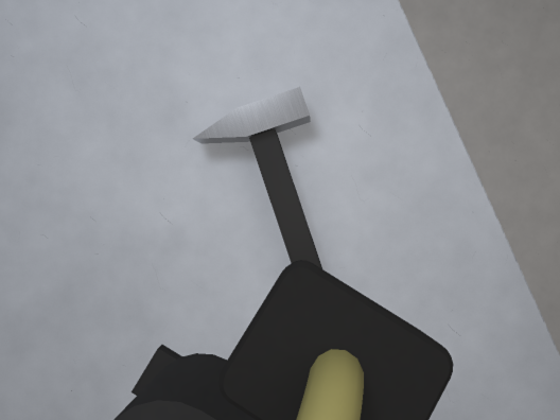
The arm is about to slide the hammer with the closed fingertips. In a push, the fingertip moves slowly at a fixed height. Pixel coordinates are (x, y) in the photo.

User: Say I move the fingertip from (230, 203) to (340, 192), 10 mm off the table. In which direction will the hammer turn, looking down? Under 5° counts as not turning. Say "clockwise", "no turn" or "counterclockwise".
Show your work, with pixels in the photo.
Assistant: In the photo, it goes mostly right.
The center of mass is at (265, 131).
The push's line passes below the center of mass.
Pushing right, below the center of mass, turns it counterclockwise.
Answer: counterclockwise
